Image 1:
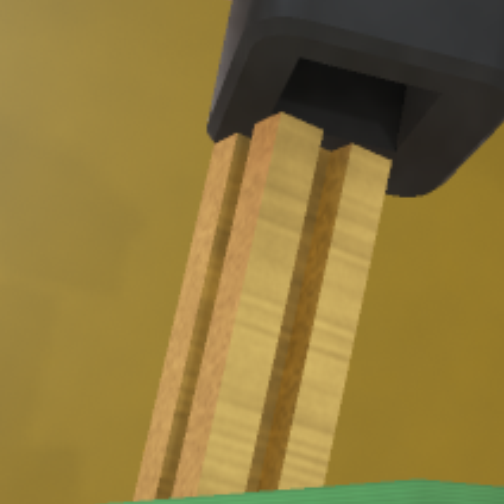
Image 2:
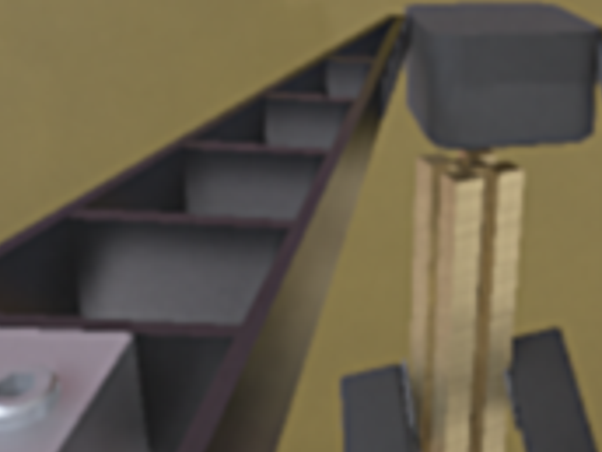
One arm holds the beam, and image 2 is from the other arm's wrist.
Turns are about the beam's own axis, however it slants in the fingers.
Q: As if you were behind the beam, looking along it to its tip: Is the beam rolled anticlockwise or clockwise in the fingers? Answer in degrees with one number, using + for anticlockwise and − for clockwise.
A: -26

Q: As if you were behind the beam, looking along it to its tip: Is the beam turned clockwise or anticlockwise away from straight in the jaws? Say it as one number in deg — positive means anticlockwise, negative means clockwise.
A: -26
